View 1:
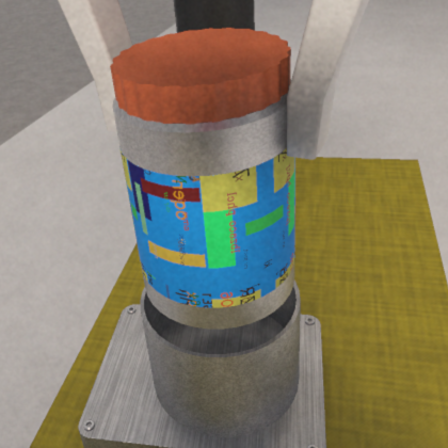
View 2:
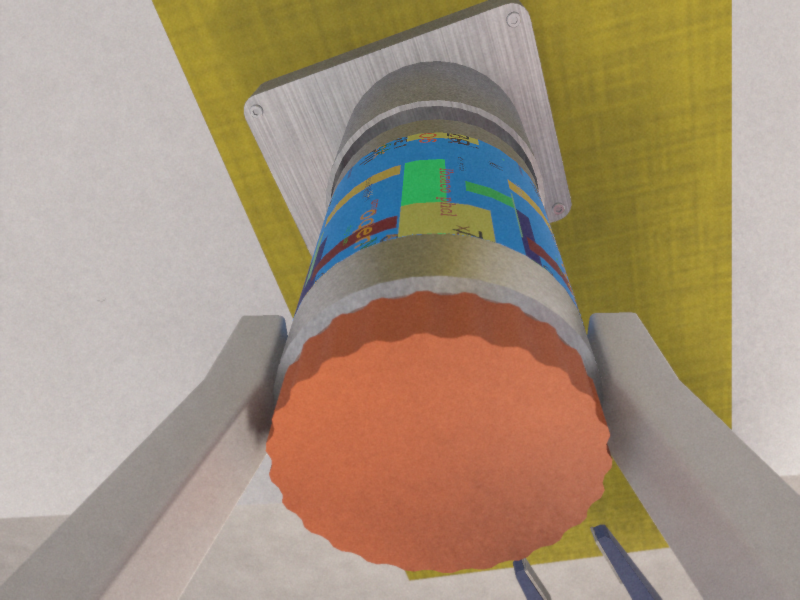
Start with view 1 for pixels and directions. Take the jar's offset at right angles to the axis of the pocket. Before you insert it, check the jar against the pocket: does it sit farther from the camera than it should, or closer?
Farther
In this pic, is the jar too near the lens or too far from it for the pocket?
Too far
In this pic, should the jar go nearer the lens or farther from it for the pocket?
Nearer
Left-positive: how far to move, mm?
0.6 mm
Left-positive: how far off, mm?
-0.6 mm
